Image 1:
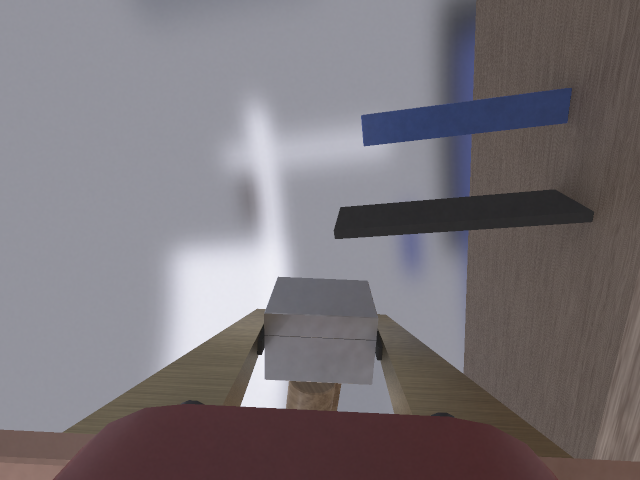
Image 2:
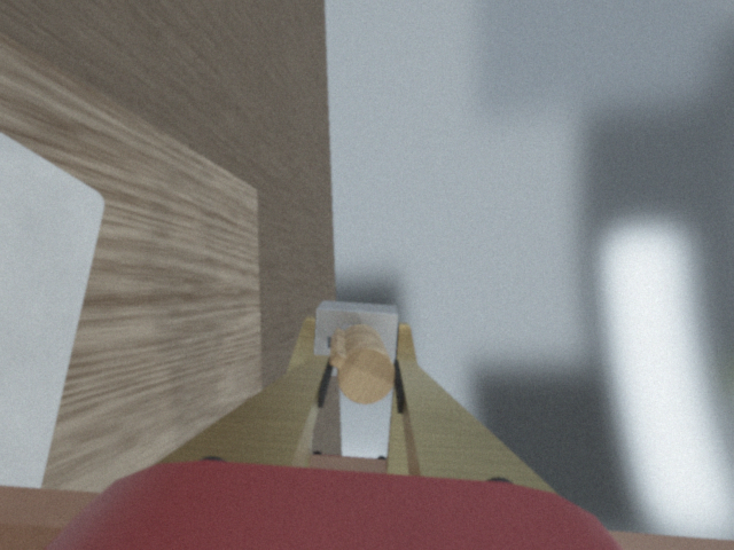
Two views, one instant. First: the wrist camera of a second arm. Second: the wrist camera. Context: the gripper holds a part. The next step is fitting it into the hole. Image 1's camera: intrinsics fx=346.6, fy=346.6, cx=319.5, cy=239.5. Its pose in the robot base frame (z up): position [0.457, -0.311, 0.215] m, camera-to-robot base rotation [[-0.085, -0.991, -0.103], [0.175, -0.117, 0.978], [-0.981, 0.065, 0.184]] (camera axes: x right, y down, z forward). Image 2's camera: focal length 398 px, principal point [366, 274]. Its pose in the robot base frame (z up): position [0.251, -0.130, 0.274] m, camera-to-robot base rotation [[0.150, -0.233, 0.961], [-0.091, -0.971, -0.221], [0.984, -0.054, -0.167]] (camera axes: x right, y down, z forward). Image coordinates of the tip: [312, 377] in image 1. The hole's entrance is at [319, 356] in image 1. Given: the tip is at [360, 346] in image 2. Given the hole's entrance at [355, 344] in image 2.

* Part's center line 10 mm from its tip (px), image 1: [309, 399]
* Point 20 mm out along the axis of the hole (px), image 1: [317, 402]
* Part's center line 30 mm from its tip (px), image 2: [365, 369]
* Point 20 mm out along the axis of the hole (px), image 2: [353, 358]
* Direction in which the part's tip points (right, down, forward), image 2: [-0.07, -0.07, 1.00]
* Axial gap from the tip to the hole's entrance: 11 mm
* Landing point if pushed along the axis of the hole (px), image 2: [360, 339]
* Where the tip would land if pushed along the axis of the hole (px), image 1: [313, 352]
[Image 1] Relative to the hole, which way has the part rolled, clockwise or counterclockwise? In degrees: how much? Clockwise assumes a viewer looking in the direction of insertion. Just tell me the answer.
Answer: Clockwise, 26°
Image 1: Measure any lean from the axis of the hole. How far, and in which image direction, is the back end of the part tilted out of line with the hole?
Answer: 5° to the left
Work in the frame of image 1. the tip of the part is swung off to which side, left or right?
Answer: right
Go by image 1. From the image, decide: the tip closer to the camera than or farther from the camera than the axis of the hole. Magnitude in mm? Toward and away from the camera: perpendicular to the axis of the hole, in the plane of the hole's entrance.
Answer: Farther, 2 mm
